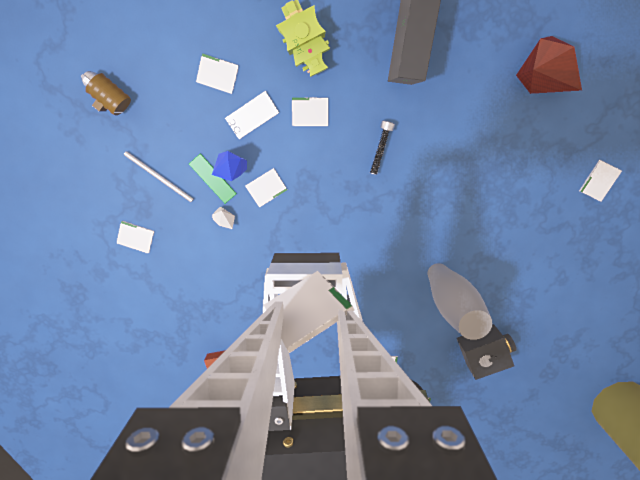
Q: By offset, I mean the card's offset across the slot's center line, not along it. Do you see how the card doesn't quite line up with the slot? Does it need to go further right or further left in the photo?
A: It needs to go further right.
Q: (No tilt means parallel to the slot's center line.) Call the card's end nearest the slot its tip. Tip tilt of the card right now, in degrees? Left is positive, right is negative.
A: +20°
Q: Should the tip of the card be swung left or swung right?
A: It should be swung right.
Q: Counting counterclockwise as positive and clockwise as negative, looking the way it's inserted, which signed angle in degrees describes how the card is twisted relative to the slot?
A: 26°
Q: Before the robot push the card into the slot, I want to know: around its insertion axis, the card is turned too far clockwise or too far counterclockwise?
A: Too far counterclockwise
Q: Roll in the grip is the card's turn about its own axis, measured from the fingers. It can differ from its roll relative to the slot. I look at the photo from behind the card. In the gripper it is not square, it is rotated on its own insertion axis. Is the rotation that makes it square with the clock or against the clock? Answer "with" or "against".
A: with
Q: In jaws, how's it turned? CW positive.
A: -26°
